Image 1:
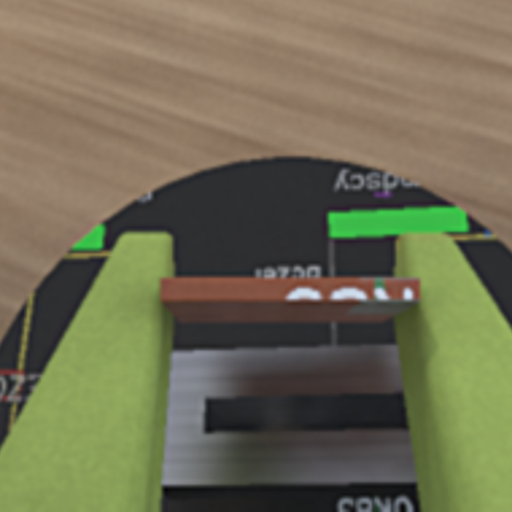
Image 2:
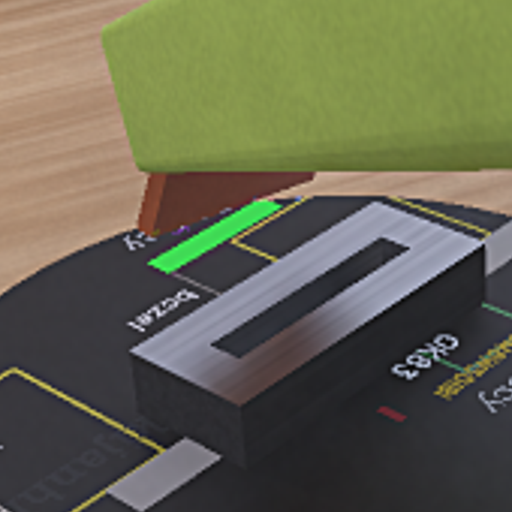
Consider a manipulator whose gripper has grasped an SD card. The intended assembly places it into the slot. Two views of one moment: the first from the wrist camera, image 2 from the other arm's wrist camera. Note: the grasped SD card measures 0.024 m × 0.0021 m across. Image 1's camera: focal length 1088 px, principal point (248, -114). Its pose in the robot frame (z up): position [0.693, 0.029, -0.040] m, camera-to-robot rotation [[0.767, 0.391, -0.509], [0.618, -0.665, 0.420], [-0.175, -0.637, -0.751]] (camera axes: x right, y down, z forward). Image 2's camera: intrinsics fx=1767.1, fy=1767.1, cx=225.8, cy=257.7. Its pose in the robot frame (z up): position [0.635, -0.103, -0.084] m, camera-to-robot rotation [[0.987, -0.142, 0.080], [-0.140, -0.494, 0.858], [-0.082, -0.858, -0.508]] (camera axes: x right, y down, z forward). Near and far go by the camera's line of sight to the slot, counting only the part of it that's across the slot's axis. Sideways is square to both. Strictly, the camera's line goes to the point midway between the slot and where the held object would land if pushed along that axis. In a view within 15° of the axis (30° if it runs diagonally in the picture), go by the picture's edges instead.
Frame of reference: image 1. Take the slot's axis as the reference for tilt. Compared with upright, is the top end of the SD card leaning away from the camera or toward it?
toward
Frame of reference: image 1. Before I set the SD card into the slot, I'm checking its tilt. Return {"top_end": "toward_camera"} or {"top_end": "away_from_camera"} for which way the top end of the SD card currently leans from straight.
{"top_end": "toward_camera"}
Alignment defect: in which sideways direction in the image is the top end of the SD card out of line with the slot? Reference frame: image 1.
Right
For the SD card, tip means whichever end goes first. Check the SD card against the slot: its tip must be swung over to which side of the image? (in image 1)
Right
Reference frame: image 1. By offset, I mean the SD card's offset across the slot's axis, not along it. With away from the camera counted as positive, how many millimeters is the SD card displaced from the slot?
9.0 mm
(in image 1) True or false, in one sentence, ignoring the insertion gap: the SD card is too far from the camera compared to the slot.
True, it is too far from the camera.
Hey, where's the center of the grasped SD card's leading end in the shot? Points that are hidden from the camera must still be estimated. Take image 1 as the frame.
(281, 312)
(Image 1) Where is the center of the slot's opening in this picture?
(310, 412)
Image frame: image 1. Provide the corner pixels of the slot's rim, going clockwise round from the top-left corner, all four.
(204, 397), (418, 392), (421, 428), (203, 433)
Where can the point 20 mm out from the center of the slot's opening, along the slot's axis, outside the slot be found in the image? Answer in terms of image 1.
(285, 360)
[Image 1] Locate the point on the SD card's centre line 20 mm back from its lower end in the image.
(286, 299)
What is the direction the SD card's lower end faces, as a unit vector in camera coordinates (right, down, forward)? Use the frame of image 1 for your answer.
[0.00, 0.42, 0.91]
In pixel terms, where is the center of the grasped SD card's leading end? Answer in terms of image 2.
(228, 204)
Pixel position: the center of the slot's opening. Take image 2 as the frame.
(313, 294)
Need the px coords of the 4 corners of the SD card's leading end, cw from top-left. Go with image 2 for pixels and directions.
(135, 228), (298, 171), (312, 181), (150, 240)
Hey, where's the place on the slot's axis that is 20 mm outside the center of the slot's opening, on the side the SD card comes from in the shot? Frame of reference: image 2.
(301, 116)
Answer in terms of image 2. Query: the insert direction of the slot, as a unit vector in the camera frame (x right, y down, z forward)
[0.08, 0.86, 0.51]
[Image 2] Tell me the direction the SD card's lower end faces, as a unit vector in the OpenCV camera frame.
[-0.23, 0.81, 0.54]
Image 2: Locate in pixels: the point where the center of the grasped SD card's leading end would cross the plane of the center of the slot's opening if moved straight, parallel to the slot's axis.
(234, 276)
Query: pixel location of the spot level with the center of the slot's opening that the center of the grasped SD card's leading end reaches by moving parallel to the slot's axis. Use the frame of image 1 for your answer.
(291, 336)
